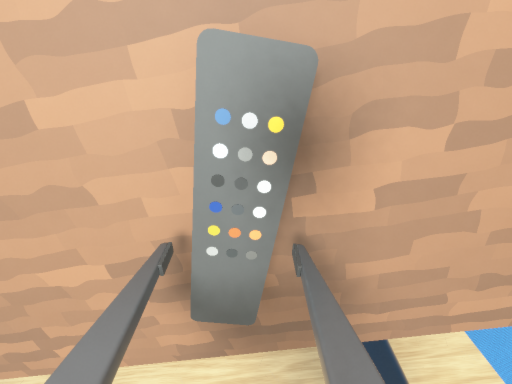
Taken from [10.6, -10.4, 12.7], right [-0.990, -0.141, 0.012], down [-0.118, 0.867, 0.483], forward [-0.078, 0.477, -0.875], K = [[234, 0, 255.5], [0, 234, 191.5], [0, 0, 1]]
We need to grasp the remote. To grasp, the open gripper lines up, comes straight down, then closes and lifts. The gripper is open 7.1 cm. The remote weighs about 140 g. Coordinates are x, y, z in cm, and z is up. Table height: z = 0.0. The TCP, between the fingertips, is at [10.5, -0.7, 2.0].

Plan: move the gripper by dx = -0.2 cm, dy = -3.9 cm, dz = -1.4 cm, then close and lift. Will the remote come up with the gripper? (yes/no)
yes
